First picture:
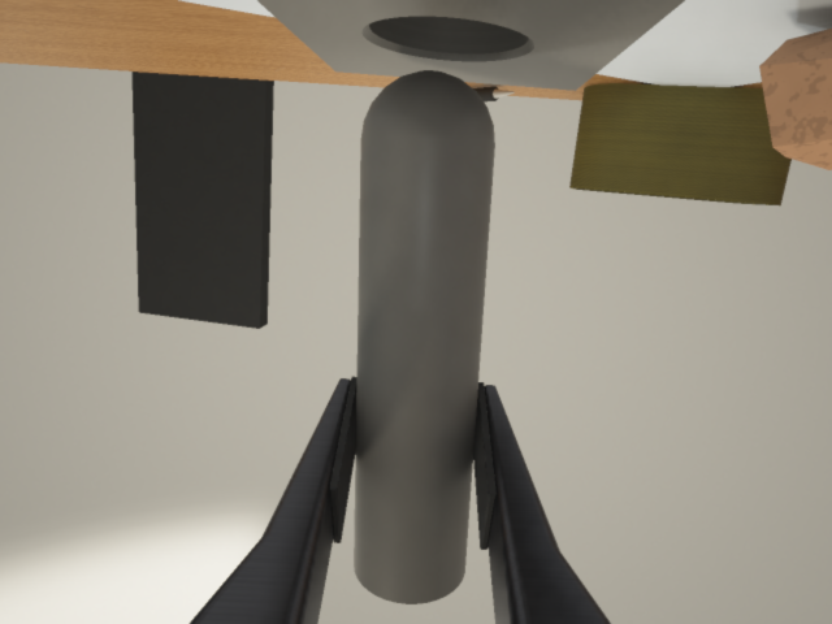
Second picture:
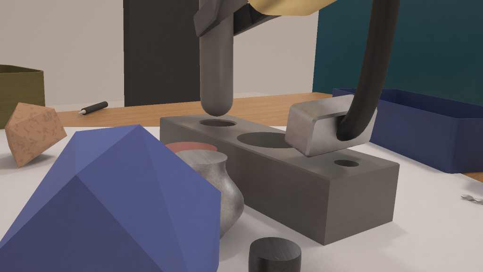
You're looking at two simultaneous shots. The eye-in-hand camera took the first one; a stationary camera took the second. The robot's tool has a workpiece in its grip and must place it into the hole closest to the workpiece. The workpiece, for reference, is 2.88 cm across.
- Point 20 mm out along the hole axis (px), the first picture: (437, 148)
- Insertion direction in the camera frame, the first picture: [0.09, -0.97, -0.23]
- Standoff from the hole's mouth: 5 mm
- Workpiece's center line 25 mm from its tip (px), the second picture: (216, 87)

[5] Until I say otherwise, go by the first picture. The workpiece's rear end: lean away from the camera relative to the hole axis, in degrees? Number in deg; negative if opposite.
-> 0
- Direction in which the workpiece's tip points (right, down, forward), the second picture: [-0.01, 0.97, 0.24]
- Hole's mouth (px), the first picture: (447, 42)
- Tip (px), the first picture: (431, 73)
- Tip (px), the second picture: (216, 115)

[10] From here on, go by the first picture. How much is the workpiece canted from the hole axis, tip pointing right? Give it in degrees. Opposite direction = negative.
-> -3

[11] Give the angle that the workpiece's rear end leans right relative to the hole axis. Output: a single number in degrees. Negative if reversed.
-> 3
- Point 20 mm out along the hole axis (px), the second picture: (218, 99)
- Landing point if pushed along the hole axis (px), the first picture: (433, 49)
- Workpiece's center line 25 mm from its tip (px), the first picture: (425, 194)
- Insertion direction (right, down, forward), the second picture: [-0.05, 0.97, 0.22]

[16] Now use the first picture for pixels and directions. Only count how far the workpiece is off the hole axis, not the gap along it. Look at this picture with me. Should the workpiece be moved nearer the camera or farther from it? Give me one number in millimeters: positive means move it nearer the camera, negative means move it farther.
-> +7 mm

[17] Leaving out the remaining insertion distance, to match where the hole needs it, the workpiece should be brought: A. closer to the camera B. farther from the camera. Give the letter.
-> A
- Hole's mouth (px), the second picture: (218, 122)
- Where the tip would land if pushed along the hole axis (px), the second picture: (216, 121)

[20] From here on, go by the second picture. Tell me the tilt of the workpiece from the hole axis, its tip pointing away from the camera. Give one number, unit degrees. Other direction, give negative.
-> 1

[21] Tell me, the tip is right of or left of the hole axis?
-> Left

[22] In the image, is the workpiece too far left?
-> Yes
